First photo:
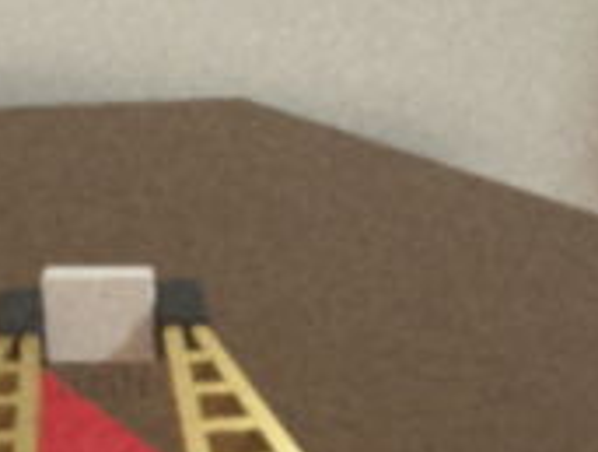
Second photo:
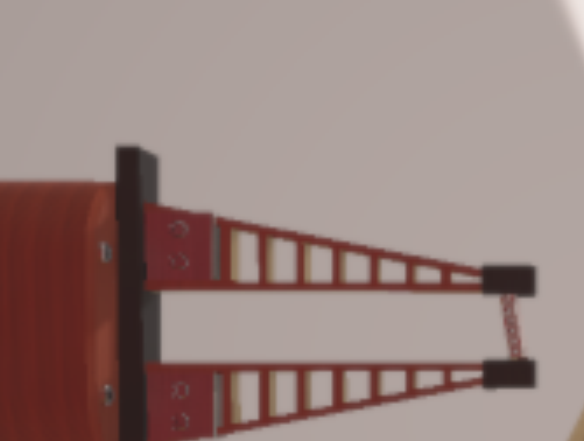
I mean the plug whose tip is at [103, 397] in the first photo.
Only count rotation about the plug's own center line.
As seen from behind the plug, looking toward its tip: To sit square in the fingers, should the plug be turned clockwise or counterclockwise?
counterclockwise
